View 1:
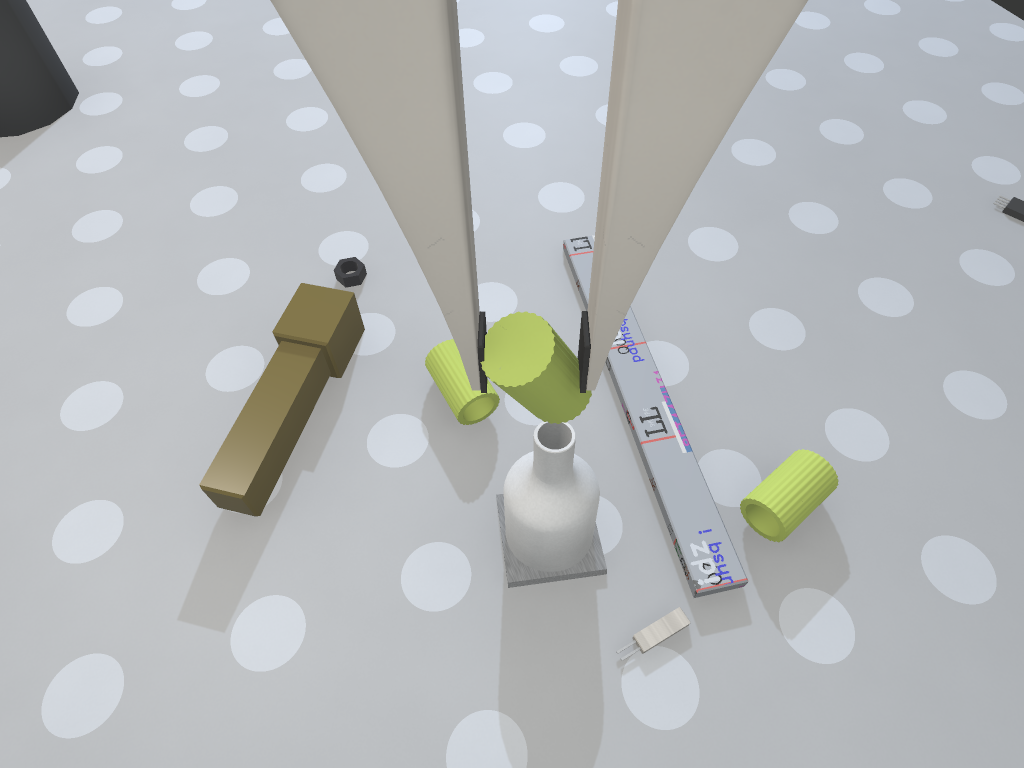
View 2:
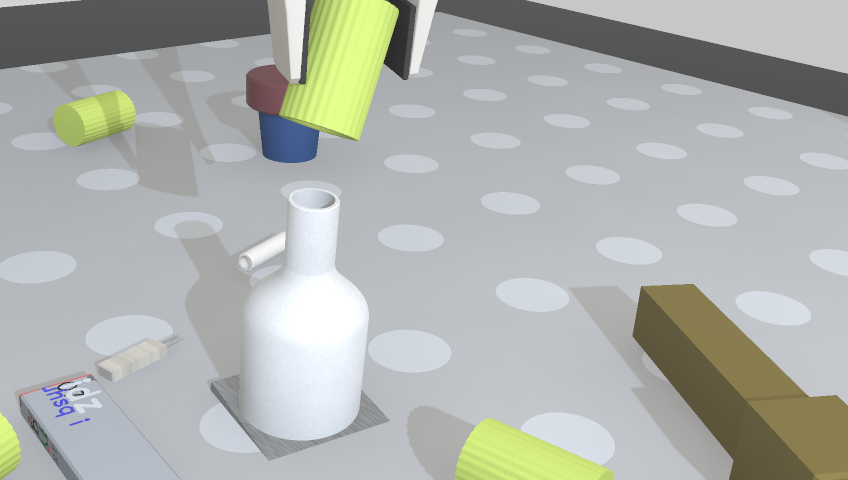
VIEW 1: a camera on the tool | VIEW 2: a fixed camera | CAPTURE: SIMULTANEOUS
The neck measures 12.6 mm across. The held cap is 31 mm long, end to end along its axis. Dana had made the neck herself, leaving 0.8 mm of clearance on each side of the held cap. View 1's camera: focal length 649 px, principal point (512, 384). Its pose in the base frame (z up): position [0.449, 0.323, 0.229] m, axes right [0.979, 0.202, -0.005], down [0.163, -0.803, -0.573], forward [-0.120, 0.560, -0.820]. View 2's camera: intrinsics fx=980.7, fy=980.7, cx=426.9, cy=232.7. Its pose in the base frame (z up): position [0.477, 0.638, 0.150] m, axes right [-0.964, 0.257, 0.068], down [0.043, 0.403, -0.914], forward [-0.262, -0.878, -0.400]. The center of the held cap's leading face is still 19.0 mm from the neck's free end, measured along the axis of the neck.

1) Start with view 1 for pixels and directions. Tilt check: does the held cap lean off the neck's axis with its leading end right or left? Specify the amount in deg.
20 degrees right
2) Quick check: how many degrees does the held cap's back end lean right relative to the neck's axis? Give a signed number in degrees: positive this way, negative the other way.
-20
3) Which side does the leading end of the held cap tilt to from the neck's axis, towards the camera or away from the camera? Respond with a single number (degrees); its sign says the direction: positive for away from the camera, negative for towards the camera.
+21
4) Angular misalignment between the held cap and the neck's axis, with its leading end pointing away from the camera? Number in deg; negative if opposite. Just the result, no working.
+21
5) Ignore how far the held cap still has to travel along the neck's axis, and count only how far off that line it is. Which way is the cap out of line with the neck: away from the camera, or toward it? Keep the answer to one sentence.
It is out of line away from the camera.
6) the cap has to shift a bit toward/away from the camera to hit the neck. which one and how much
toward, 1.6 mm
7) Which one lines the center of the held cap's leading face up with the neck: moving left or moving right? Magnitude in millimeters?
0.5 mm left
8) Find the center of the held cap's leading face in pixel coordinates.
(559, 390)
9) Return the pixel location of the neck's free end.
(554, 435)
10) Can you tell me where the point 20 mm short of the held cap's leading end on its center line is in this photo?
(533, 365)
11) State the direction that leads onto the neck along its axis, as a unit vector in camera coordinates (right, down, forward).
[0.02, 0.64, 0.77]
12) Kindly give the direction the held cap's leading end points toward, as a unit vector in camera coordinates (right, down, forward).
[0.39, 0.33, 0.86]
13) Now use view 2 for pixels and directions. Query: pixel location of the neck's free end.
(314, 198)
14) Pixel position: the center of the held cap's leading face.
(319, 128)
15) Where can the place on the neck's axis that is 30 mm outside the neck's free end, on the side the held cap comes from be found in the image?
(322, 80)
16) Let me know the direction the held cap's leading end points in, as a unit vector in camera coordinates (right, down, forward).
[-0.30, 0.95, 0.01]
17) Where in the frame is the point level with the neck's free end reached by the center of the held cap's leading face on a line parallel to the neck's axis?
(313, 202)
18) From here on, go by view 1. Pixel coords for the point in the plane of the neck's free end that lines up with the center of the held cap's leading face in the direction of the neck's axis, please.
(556, 430)
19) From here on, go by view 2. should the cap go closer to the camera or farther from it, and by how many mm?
farther from the camera, 1.7 mm
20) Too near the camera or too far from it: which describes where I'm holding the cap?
Too near the camera.
